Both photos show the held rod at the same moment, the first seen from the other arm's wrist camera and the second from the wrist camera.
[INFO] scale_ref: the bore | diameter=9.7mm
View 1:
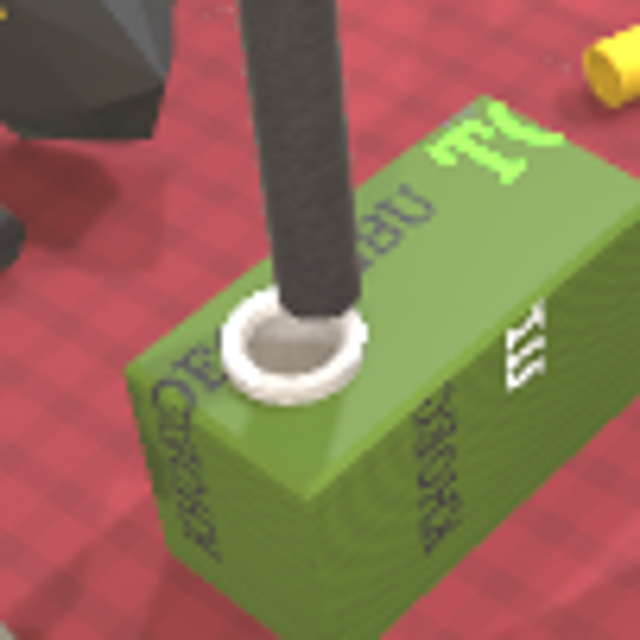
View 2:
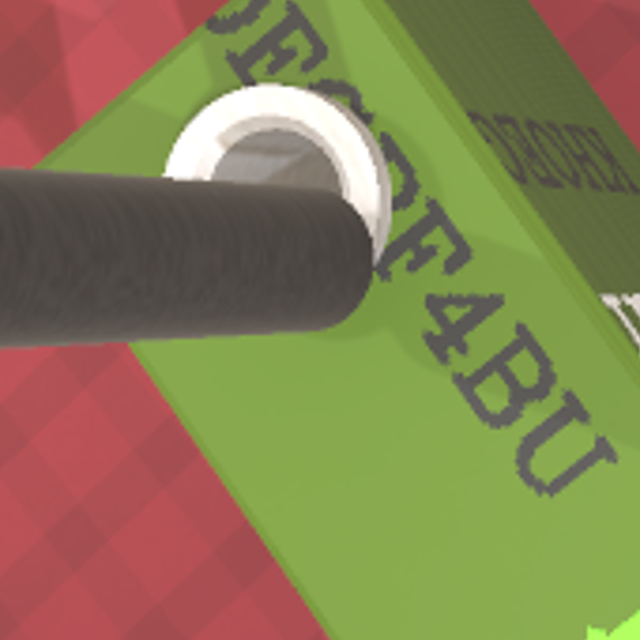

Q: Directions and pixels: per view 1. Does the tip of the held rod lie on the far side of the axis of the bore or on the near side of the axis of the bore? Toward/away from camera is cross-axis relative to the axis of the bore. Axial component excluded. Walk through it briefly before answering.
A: View 1: tip at (319, 294), bore at (292, 336)
View 2: tip at (311, 259), bore at (268, 202)
Let g be the gap along the axis, d the offset away from view 1's camera, and s the offset to the right in view 1
s ≈ 3.5 mm
In view 1 it looks 4.1 mm out along the axis: 0.69 g + 0.73 d - 0.01 s = 4.1
In view 2 it looks -2.8 mm out along the axis: 0.43 g - 0.9 d = -2.8
Solving: g = 1.8 mm, d = 4.0 mm
Answer: Far side
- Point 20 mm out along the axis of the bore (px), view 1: (273, 198)
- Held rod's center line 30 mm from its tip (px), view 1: (294, 76)
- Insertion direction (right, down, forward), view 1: [-0.01, 0.59, 0.81]
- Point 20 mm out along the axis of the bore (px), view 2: (116, 195)
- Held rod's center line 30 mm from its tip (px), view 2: (72, 258)
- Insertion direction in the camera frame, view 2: [0.23, 0.00, 0.97]
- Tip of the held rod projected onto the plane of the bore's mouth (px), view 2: (323, 259)
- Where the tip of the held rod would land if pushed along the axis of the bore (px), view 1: (320, 305)
